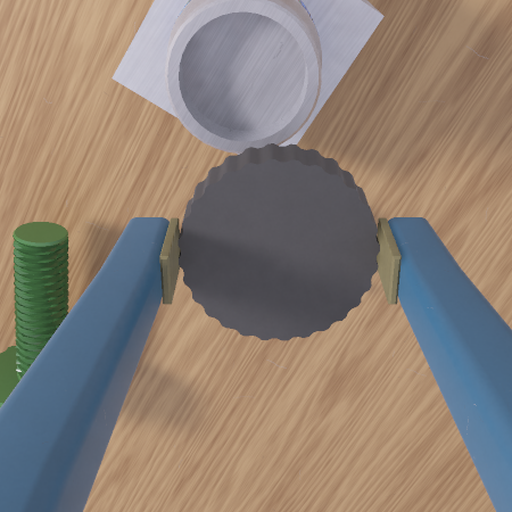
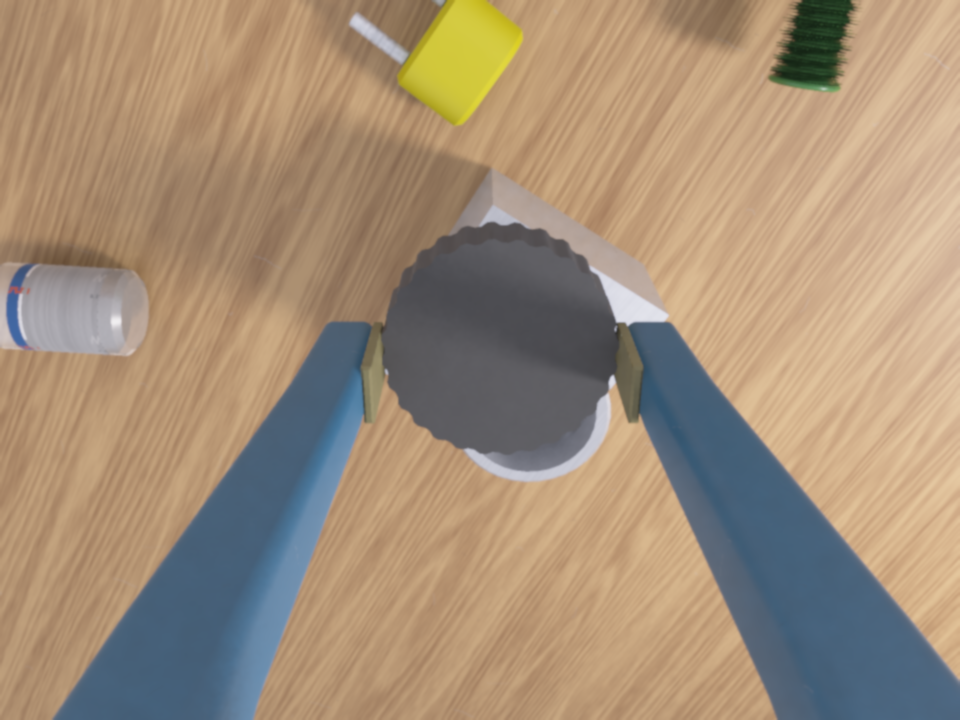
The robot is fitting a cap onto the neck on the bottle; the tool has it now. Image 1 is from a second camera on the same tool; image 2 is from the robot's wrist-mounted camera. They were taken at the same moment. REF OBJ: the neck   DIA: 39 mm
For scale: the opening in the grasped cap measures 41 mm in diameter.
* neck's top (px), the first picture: [243, 79]
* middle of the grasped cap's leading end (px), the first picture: [277, 235]
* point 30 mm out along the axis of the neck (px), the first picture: [240, 111]
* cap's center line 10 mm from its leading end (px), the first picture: [278, 253]
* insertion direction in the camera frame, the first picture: [-0.01, -0.43, 0.90]
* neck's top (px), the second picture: [530, 416]
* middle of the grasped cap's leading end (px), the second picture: [498, 330]
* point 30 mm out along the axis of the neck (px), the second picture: [537, 486]
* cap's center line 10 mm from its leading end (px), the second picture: [500, 351]
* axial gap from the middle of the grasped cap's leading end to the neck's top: 22 mm
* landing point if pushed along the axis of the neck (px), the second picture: [497, 291]
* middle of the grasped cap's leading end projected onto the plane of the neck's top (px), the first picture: [275, 200]
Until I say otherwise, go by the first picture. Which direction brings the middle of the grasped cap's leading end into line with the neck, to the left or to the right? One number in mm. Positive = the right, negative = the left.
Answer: -8
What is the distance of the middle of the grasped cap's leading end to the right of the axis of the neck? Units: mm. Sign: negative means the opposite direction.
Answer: +8
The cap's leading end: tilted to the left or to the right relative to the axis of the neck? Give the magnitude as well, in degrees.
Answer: 0°
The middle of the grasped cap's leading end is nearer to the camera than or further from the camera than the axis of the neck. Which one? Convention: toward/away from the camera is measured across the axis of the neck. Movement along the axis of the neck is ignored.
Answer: further
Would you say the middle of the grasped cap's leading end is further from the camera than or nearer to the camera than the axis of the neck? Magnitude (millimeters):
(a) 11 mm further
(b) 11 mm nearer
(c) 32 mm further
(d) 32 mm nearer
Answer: c
